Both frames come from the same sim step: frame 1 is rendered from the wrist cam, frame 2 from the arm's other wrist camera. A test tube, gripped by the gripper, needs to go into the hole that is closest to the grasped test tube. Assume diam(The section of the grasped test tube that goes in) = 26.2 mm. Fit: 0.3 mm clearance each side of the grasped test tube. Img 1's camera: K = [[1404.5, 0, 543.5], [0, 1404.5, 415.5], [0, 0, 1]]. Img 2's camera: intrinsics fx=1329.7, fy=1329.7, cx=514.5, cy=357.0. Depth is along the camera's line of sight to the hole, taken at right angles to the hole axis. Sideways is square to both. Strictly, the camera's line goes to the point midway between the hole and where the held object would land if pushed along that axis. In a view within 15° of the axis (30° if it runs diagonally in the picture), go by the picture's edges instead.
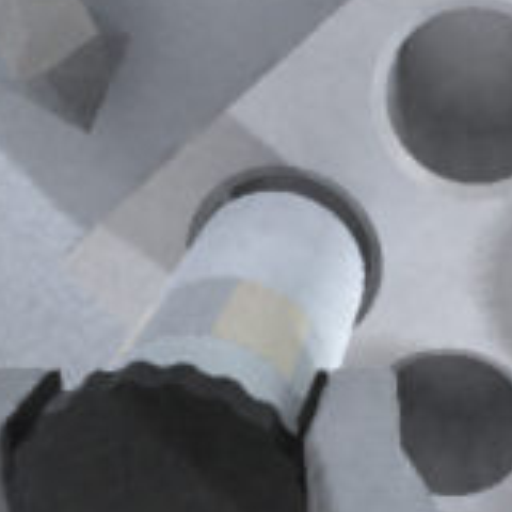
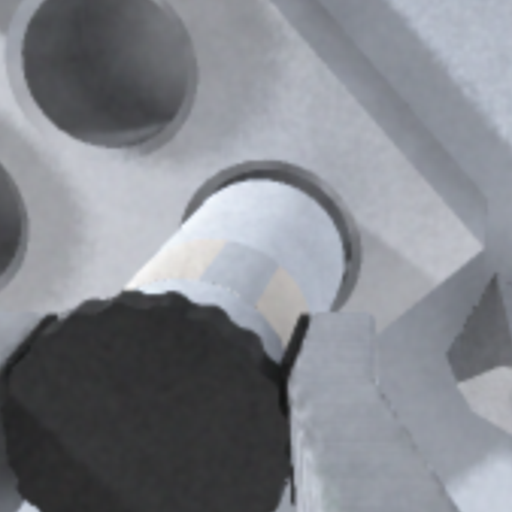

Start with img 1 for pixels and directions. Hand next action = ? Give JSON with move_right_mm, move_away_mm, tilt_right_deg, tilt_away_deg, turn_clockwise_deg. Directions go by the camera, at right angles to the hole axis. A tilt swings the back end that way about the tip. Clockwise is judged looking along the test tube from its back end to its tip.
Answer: {"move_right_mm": -0.1, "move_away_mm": -0.1, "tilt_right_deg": 0, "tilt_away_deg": 0, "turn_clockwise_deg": 0}
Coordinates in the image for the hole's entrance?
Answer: (284, 260)
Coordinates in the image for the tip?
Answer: (280, 270)
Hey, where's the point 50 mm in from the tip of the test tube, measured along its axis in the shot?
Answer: (211, 413)
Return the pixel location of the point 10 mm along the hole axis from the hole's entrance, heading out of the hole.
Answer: (273, 283)
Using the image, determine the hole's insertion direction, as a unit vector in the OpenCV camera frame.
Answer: [0.00, -0.44, 0.90]
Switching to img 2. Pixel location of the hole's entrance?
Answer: (270, 250)
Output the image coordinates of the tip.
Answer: (265, 256)
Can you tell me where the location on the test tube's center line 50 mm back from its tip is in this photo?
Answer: (198, 361)
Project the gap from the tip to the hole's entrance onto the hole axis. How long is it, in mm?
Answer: 4.3 mm
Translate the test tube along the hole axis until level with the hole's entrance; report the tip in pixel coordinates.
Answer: (270, 249)
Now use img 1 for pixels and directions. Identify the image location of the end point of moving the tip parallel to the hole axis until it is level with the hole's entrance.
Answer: (284, 261)
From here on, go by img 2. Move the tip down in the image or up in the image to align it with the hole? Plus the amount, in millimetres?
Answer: Down, 0.2 mm
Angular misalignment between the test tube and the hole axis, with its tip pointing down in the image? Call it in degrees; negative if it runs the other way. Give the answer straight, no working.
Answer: 0
